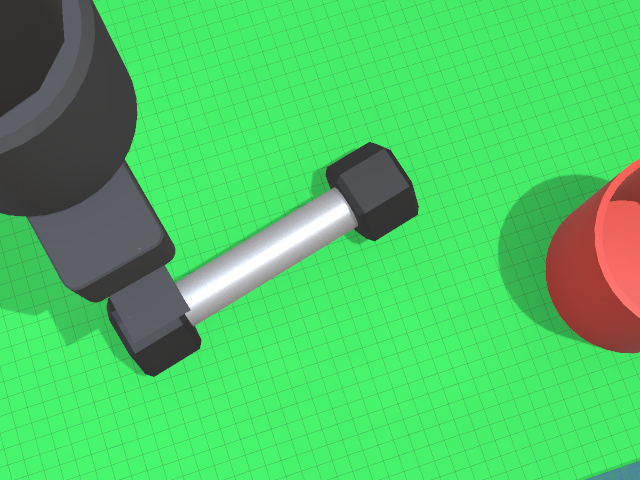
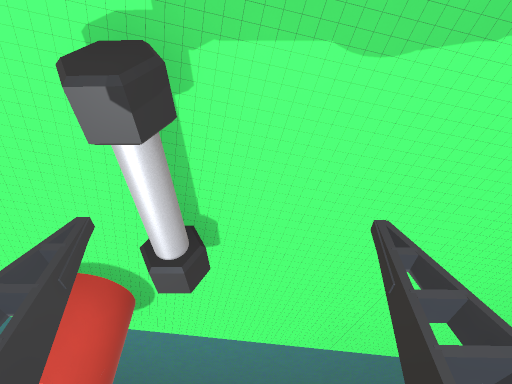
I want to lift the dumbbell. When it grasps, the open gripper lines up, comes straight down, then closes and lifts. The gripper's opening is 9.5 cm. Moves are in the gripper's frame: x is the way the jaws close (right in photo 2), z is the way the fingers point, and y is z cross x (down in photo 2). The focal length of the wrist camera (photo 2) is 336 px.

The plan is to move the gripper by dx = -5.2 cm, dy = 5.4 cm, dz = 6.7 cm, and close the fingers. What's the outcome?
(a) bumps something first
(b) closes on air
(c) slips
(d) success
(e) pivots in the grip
d

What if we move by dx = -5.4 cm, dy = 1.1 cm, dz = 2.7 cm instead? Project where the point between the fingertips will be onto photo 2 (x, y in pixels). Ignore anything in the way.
(108, 189)

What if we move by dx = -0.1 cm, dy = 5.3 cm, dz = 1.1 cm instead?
(238, 278)
